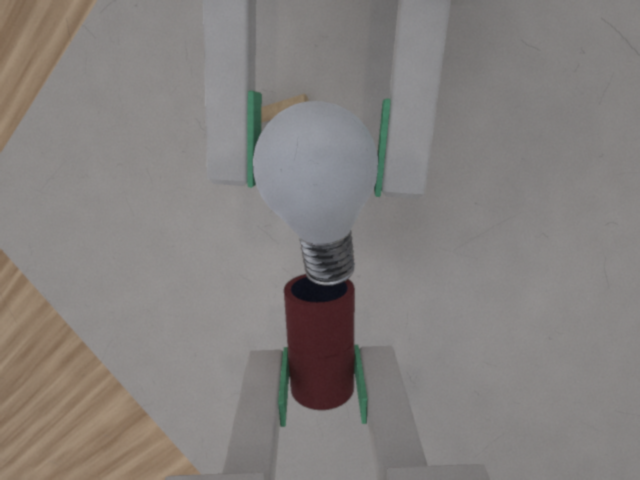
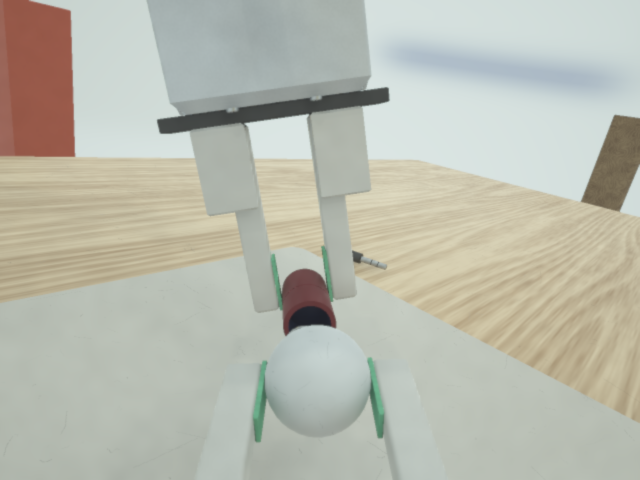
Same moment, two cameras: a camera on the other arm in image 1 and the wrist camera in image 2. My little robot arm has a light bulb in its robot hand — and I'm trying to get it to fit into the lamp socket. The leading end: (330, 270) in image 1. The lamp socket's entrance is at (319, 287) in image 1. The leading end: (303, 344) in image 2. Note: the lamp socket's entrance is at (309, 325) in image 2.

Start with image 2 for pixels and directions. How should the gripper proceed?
Tilt the light bulb's tail end 5 deg to the left and 12 deg away from the viewer, pivoting on its leading end. Move the light bulb 3.7 mm to the right and 6.9 mm toward the viewer. Then slide it straight in.
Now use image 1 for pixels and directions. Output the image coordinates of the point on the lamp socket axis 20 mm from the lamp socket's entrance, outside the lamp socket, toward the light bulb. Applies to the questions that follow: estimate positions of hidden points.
(317, 229)
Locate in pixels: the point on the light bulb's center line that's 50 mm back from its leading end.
(309, 124)
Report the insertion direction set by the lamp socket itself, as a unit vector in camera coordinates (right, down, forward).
[0.03, 0.93, 0.38]
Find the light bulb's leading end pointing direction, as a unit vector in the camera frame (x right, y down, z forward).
[0.12, 0.82, 0.56]
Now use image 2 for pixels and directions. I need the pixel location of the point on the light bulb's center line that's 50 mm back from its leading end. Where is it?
(324, 394)
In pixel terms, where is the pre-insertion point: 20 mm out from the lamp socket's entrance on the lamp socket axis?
(313, 350)
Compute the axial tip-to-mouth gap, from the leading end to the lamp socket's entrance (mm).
2.7 mm
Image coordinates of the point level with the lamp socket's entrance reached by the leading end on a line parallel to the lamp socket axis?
(303, 341)
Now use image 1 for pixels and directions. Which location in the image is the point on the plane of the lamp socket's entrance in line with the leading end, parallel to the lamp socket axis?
(330, 277)
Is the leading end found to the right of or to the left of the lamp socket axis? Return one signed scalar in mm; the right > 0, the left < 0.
3.8
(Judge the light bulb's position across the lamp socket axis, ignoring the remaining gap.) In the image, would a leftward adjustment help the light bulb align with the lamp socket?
Yes
